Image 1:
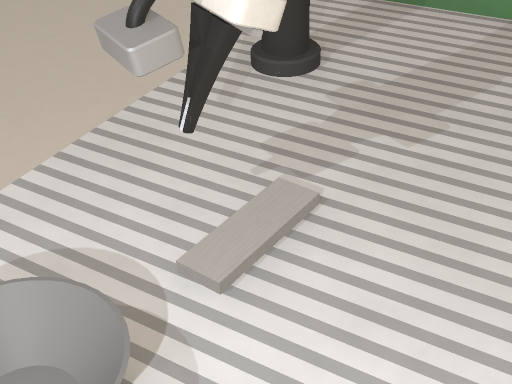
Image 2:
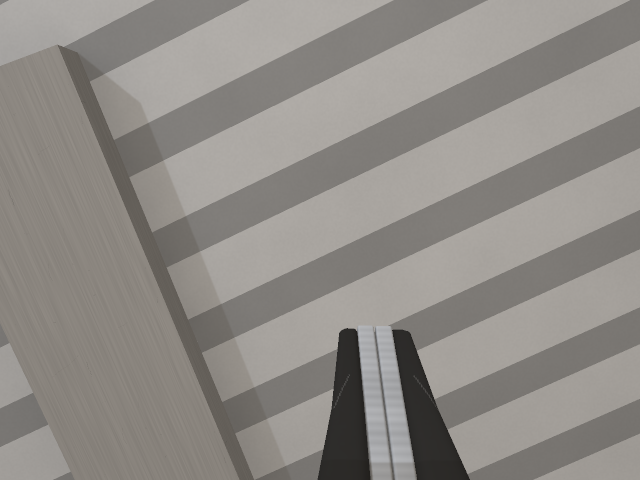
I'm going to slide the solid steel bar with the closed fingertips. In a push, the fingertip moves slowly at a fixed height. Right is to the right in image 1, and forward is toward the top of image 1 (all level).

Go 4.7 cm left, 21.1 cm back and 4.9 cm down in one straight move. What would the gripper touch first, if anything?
The bowl
